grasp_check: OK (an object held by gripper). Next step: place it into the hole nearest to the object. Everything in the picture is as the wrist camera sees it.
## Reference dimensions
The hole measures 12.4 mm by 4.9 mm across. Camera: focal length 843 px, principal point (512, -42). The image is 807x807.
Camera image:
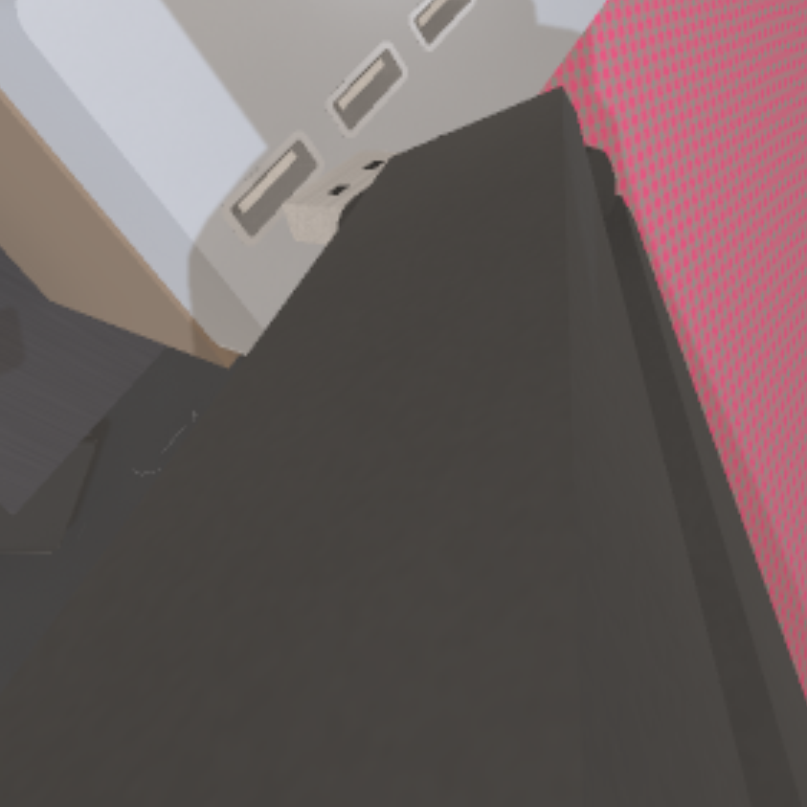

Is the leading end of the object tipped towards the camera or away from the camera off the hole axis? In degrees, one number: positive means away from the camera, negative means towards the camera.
-3
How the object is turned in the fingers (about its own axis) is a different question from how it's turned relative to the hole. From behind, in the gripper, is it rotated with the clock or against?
with
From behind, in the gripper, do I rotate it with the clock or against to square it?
against
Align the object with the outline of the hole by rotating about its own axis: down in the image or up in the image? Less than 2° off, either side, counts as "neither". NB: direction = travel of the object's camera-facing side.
down
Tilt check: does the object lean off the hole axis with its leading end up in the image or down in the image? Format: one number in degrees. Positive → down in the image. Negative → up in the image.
1
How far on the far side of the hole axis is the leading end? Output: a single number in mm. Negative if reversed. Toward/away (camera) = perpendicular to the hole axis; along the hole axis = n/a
-2.9
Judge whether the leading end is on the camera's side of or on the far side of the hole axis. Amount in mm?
camera's side, 2.9 mm
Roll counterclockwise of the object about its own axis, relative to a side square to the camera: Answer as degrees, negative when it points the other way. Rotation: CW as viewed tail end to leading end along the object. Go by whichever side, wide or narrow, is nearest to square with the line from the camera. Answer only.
33
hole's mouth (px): (275, 186)
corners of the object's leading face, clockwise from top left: (279, 203), (360, 149), (372, 184), (293, 241)
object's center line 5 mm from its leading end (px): (358, 196)
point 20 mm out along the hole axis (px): (379, 197)
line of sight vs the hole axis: 33°
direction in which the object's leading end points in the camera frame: [-0.78, 0.12, 0.62]
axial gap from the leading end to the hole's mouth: 14.8 mm
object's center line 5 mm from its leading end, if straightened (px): (356, 196)
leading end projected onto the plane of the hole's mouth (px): (255, 185)
